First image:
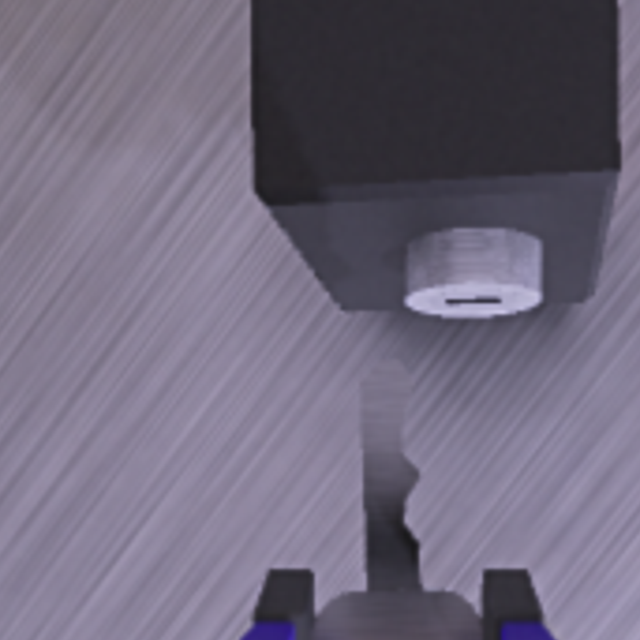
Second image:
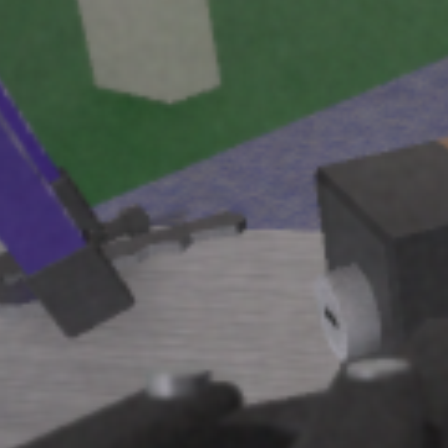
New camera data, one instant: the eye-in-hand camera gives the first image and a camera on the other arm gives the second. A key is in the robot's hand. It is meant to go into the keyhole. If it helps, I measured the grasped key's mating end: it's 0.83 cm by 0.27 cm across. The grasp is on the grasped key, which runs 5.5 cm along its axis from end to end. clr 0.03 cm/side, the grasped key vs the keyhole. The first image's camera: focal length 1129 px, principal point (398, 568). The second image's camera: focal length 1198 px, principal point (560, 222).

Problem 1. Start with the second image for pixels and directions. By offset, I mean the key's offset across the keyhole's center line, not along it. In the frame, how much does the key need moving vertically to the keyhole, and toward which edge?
27 mm, toward the bottom edge

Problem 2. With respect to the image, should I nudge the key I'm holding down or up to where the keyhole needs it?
down

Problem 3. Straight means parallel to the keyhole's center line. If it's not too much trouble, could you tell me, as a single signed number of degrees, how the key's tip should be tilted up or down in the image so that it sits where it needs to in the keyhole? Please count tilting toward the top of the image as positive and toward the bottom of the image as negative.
-2°
